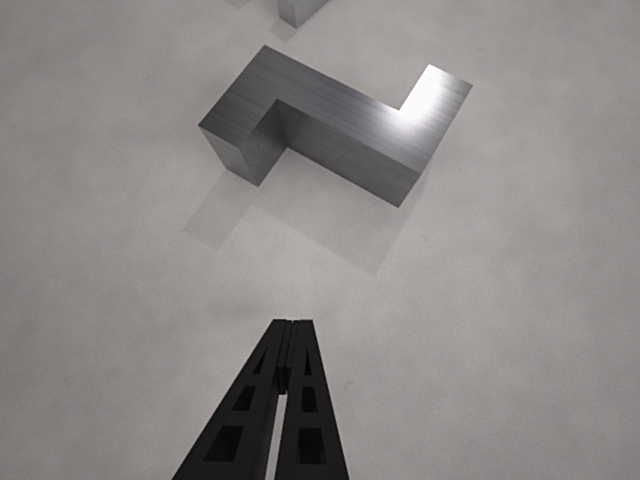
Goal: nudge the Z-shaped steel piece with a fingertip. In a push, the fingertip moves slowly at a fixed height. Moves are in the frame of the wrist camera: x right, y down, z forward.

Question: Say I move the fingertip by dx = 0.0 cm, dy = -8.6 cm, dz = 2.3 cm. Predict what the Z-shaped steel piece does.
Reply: It slides, and turns clockwise by about 20° (seen from above).
